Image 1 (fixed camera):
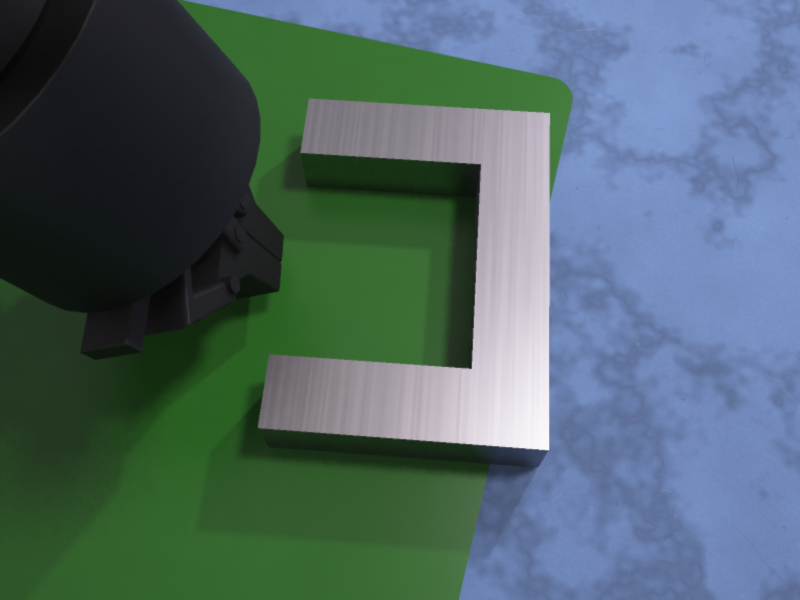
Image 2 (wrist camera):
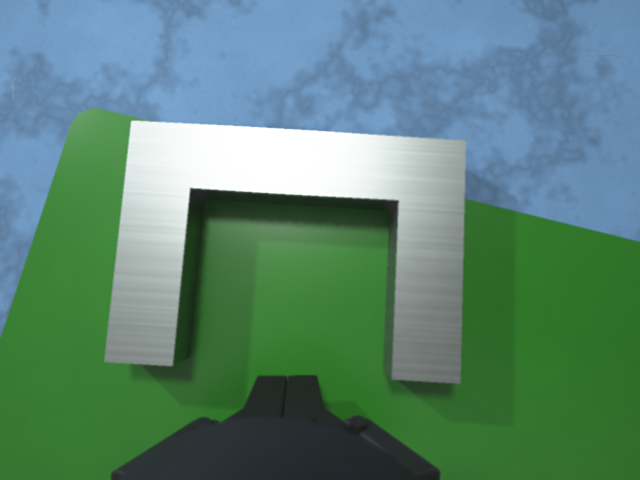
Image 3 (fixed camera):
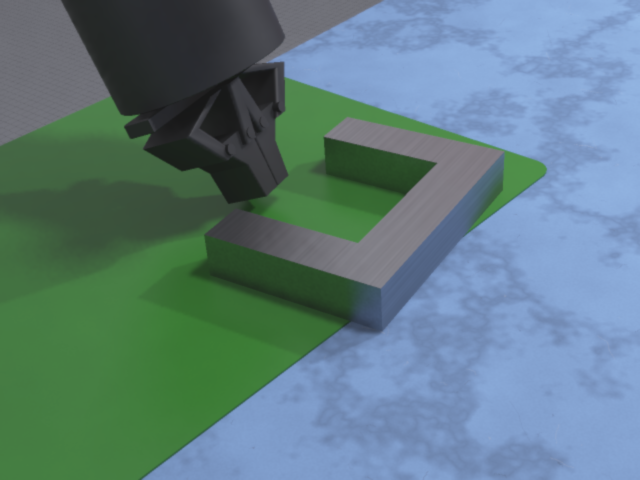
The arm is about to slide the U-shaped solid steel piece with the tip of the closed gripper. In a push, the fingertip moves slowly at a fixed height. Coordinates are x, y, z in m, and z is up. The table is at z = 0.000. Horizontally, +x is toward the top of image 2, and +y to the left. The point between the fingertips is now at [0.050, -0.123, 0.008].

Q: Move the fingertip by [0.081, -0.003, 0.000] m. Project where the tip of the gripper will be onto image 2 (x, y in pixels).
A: [297, 160]

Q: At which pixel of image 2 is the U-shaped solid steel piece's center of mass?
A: [293, 225]

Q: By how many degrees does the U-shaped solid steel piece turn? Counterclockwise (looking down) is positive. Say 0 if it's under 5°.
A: 0

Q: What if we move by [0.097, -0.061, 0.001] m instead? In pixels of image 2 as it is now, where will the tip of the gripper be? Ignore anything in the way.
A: [465, 115]
